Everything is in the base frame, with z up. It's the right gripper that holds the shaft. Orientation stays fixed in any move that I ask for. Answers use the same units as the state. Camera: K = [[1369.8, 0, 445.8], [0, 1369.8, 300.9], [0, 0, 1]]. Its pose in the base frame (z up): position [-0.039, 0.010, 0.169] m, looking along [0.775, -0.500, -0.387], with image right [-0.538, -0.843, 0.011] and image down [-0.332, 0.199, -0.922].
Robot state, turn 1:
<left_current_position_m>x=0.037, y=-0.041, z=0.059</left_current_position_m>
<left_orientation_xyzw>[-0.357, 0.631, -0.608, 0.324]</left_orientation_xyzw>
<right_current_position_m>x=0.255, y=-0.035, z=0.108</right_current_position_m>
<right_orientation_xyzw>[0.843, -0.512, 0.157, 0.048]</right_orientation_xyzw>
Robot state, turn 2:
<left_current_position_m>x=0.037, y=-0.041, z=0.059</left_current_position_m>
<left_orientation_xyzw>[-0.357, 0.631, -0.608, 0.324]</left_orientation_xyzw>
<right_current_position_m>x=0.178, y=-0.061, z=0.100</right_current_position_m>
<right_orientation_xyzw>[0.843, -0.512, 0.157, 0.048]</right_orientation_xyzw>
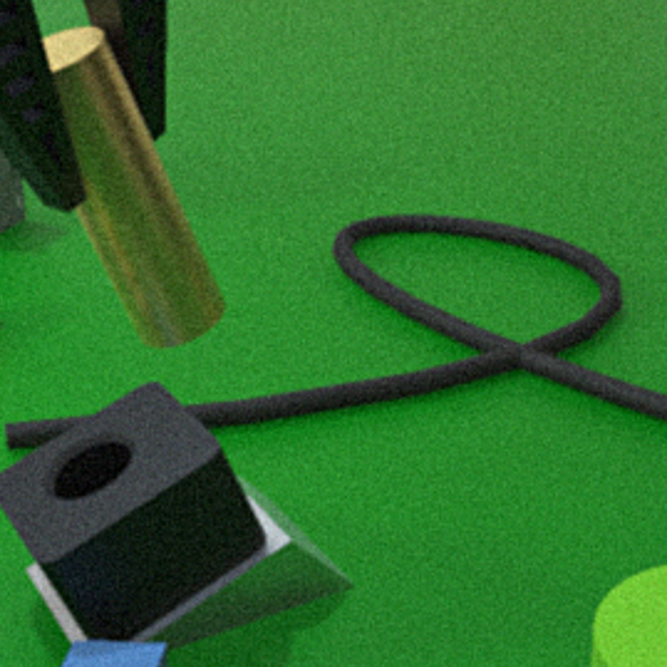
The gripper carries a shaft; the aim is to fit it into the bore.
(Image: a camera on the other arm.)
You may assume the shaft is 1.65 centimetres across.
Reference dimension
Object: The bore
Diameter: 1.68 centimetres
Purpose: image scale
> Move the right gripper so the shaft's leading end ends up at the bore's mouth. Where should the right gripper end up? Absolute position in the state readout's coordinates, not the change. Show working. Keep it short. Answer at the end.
Now at x=0.178, y=-0.061, z=0.100
Move by x=0.023, y=0.013, z=-0.038
x: 0.178 + 0.023 = 0.201
y: -0.061 + 0.013 = -0.048
z: 0.100 - 0.038 = 0.062
Answer: x=0.201, y=-0.048, z=0.062

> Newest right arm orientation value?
[0.843, -0.512, 0.157, 0.048]

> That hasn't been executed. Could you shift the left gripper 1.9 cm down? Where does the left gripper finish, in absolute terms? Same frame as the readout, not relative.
x=0.037, y=-0.041, z=0.040
